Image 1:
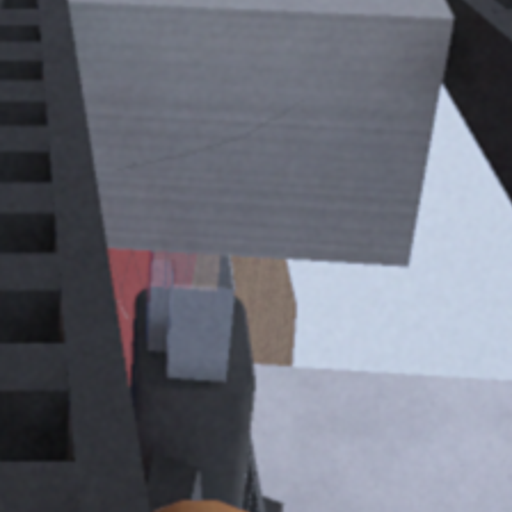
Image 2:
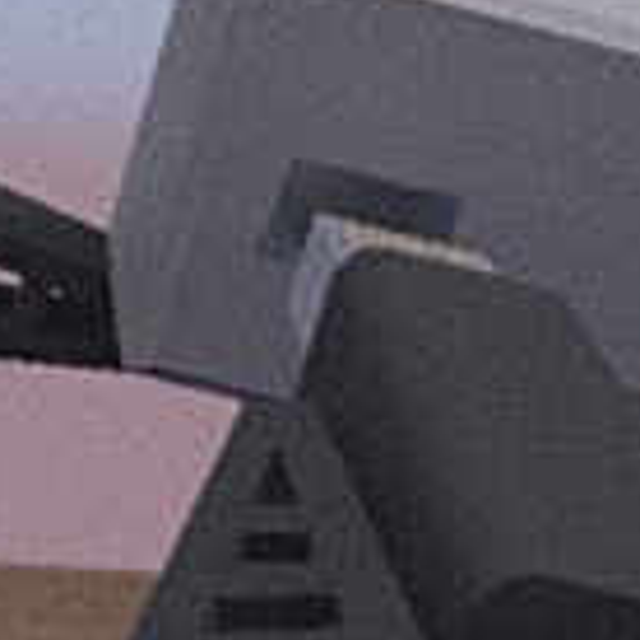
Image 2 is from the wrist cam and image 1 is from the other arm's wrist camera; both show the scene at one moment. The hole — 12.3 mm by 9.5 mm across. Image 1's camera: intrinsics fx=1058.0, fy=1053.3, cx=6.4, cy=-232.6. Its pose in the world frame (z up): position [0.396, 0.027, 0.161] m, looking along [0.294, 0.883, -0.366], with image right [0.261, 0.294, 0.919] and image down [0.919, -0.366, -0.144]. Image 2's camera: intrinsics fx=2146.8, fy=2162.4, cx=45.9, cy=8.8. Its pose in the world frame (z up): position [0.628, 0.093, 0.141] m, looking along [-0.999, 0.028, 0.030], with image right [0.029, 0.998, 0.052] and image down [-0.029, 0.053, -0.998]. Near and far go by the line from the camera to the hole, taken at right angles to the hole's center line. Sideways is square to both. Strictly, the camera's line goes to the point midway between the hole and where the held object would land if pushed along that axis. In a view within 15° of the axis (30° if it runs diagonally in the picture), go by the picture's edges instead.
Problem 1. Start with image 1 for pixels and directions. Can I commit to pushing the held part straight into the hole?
Yes. It's lined up and straight, so slide it straight in.

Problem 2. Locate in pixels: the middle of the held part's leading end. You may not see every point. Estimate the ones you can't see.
(200, 243)

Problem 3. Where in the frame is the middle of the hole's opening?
(206, 172)

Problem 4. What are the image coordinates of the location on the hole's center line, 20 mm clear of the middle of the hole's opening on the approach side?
(195, 303)

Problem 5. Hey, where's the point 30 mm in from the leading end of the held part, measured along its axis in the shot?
(186, 422)

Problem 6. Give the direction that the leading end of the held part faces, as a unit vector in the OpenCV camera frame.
[-0.01, -0.92, -0.38]

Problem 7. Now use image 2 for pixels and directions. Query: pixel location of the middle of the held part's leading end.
(385, 279)

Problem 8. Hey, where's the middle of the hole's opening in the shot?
(360, 226)

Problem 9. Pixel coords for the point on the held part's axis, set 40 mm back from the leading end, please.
(528, 584)

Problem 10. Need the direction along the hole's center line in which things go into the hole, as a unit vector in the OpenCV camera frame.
[-0.01, -0.23, 0.97]

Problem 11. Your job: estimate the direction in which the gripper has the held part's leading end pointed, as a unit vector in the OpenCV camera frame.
[-0.02, -0.24, 0.97]

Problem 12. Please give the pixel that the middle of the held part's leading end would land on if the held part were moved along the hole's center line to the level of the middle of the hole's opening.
(360, 226)

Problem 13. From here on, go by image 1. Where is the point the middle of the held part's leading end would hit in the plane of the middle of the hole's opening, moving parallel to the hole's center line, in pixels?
(206, 172)
